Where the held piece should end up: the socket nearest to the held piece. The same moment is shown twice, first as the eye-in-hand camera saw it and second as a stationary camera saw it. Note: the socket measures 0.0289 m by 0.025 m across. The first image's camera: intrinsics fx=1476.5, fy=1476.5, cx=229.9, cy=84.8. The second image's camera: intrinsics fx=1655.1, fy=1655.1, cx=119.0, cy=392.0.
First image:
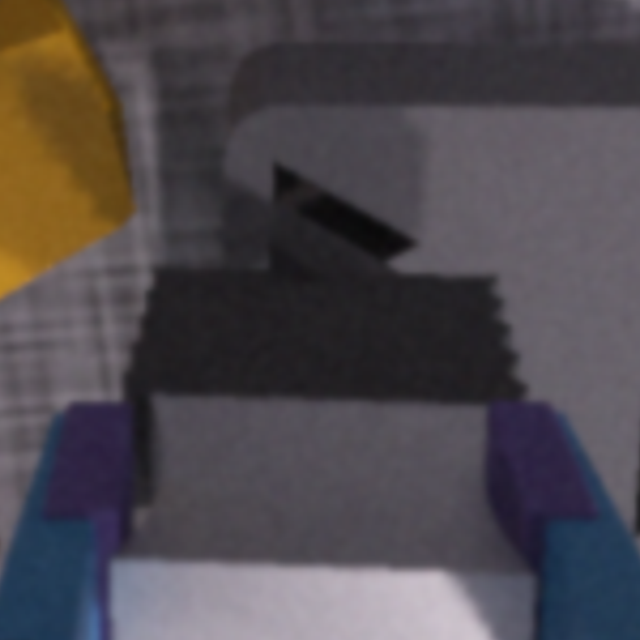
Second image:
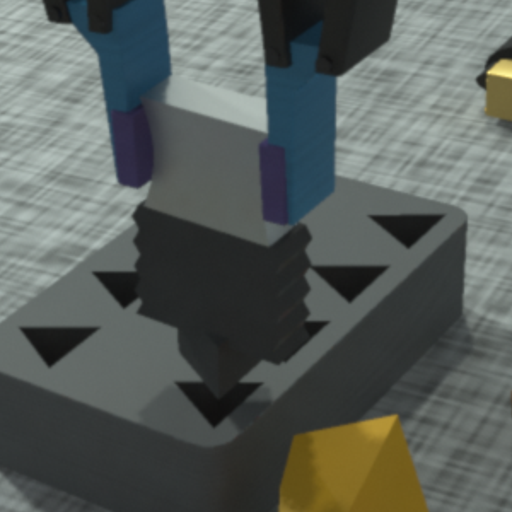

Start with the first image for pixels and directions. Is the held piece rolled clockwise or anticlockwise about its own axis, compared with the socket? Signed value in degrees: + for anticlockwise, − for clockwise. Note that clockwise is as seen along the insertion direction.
0.0

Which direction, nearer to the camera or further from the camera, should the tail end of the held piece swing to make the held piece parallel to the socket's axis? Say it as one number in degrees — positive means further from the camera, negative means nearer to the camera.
0.0

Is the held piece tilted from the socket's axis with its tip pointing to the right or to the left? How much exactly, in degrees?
right, 1.9 degrees

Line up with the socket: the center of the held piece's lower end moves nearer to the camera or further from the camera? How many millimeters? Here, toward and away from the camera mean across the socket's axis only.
nearer, 3.3 mm

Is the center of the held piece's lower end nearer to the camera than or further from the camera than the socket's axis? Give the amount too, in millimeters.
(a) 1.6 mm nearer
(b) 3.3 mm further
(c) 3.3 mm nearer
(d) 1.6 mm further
b
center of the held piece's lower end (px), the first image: (323, 280)
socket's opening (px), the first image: (321, 242)
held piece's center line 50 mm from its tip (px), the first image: (322, 437)
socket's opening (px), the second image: (217, 397)
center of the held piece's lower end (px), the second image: (221, 369)
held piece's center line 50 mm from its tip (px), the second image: (220, 229)
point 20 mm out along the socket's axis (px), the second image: (214, 343)
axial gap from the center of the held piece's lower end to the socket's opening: 8.4 mm
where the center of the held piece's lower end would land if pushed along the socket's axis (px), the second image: (222, 391)
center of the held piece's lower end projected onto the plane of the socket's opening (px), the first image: (322, 260)

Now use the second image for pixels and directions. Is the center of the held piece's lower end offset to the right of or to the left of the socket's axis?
right

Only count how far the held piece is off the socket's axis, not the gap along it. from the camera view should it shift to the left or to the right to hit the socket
to the left

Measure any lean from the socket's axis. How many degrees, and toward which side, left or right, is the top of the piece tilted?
1.7 degrees, right
